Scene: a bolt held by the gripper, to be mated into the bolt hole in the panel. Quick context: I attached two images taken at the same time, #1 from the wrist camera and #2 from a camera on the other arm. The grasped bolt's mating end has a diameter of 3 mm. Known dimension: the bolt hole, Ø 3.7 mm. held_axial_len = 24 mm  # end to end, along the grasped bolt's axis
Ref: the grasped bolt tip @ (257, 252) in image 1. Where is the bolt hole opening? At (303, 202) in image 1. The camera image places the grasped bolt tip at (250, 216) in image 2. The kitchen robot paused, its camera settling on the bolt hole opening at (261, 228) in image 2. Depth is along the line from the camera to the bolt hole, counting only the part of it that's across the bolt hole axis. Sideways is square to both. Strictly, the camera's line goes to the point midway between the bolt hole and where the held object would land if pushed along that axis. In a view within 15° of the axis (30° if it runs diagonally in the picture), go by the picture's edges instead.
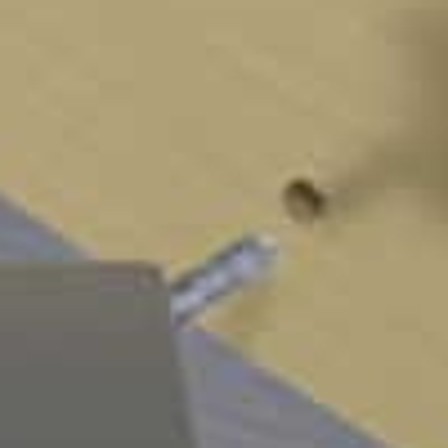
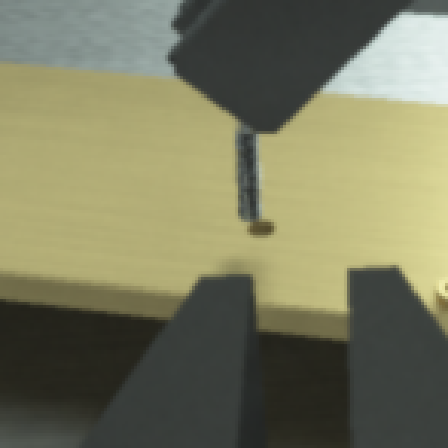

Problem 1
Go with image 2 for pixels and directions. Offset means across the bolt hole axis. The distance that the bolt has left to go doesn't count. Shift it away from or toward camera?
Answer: Away
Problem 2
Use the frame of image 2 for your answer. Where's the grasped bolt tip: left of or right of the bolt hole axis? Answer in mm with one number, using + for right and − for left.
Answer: -1.4
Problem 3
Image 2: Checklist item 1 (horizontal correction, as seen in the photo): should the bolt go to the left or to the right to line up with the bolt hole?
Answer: Right
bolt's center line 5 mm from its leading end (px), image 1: (215, 278)
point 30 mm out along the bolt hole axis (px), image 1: (26, 373)
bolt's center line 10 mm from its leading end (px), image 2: (247, 148)
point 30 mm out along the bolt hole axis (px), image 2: (254, 18)
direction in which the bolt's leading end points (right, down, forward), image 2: [0.01, 0.92, 0.40]
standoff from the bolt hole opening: 3.7 mm
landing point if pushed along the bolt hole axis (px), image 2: (250, 241)
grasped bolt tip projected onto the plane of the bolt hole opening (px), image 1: (287, 233)
